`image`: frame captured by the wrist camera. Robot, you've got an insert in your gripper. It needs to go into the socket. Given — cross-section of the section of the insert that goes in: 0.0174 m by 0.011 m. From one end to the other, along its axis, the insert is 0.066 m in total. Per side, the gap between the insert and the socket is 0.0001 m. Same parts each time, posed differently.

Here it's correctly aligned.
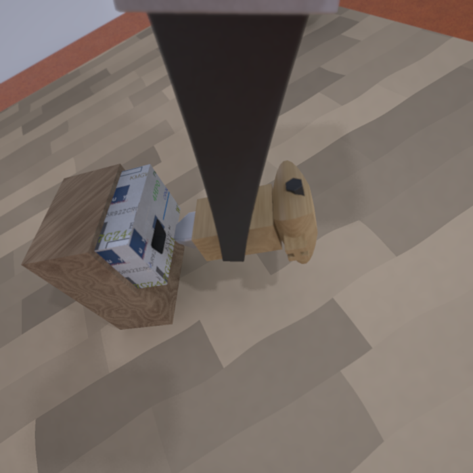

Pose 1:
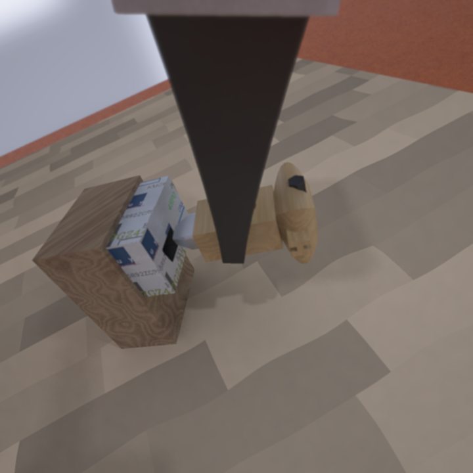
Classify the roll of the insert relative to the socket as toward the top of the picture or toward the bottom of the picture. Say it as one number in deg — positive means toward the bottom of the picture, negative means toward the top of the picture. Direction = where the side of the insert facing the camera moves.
+3

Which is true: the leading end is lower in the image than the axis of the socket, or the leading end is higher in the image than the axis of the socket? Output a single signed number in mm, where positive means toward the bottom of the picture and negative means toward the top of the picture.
-4.2

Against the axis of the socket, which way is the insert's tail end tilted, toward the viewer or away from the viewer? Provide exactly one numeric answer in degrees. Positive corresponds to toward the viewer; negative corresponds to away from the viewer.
-5

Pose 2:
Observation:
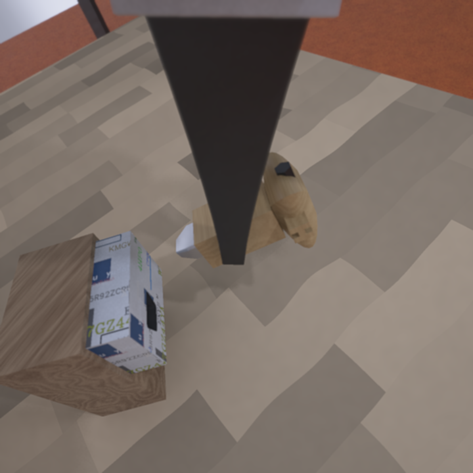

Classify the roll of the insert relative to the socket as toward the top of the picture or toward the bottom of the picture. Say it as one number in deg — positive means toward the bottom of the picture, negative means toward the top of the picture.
-9

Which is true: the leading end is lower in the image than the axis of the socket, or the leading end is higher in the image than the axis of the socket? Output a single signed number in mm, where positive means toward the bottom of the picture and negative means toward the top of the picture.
-24.9

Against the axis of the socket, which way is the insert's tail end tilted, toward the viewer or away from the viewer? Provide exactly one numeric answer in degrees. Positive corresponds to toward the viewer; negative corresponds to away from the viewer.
+9

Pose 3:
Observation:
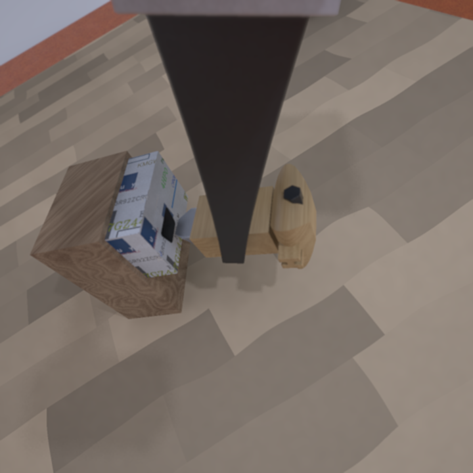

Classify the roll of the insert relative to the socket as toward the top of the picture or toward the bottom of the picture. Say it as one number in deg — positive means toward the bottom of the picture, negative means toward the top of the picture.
+2

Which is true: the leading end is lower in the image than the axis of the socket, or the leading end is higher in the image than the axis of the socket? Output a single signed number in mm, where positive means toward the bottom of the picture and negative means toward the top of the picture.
+2.3

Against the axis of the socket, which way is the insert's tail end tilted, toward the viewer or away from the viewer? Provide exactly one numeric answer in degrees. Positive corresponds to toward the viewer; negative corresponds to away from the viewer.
+6

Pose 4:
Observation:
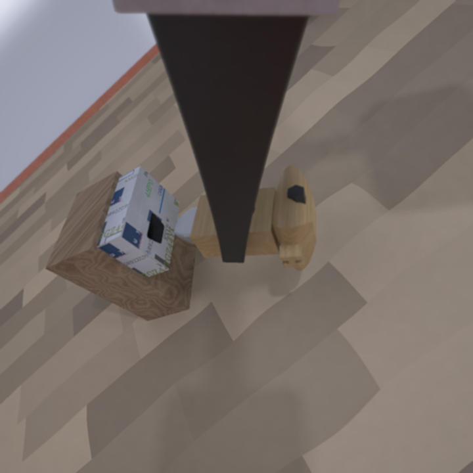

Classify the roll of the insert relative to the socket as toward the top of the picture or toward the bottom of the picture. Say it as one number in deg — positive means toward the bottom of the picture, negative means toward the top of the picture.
0

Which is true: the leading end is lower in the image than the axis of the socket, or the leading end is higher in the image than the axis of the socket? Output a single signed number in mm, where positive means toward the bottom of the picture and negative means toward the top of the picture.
+4.1

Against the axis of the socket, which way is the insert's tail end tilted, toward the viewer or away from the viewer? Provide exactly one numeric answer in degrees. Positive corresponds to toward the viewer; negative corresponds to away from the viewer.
-4
